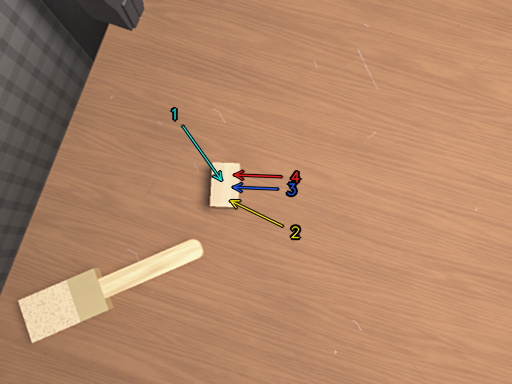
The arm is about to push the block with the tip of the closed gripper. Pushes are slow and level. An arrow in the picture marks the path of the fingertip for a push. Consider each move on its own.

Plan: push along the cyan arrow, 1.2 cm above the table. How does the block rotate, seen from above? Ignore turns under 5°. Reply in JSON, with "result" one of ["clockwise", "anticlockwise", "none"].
{"result": "clockwise"}

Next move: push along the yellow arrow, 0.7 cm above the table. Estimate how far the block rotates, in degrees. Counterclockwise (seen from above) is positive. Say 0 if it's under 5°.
-35
